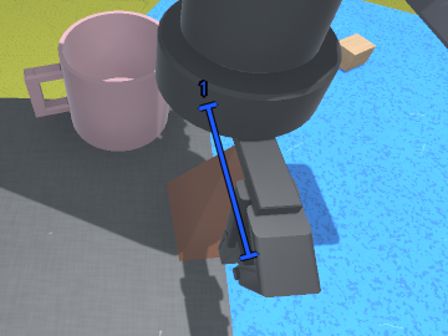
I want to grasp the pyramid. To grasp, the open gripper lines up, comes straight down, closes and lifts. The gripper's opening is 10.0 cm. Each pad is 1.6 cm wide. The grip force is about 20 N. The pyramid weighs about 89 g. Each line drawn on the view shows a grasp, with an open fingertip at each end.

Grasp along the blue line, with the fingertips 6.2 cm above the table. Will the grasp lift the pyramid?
Yes
